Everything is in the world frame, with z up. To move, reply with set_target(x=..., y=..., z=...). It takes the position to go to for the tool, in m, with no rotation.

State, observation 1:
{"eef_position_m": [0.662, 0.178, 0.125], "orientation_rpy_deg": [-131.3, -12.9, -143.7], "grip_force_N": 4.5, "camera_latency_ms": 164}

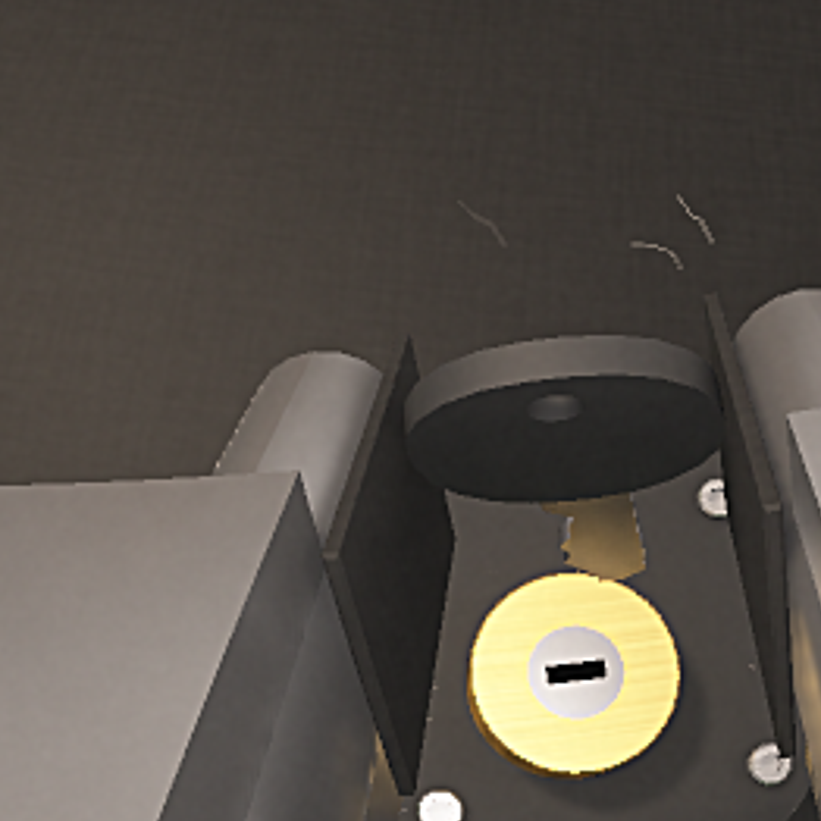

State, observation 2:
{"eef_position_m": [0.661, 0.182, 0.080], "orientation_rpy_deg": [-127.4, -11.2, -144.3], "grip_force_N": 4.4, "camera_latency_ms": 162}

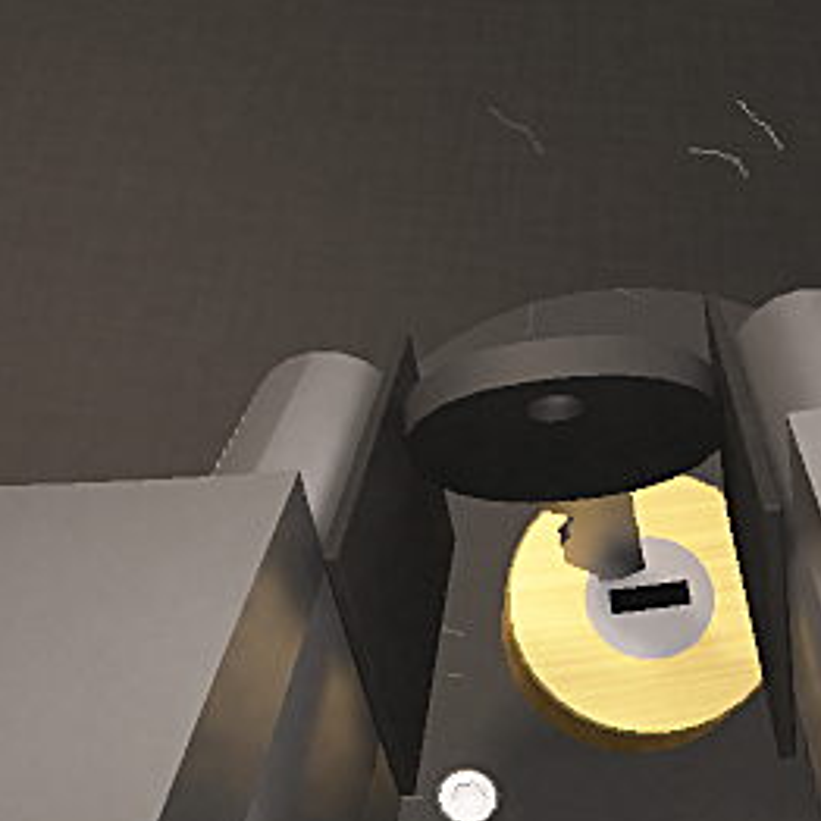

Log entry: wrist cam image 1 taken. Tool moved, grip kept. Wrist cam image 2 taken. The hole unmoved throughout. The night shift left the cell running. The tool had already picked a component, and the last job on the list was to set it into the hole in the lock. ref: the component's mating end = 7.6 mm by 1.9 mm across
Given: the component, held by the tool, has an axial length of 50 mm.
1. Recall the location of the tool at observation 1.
[0.662, 0.178, 0.125]

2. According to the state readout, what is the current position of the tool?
[0.661, 0.182, 0.080]

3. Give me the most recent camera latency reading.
162 ms
